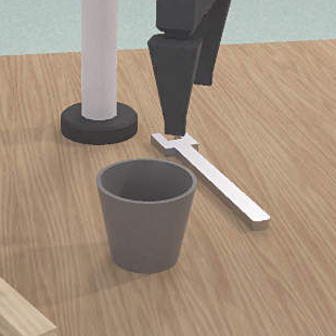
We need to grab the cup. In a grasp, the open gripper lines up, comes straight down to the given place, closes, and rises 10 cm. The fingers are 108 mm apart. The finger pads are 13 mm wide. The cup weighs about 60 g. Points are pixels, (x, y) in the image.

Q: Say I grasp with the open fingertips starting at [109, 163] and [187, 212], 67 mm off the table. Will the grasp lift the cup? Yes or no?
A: Yes
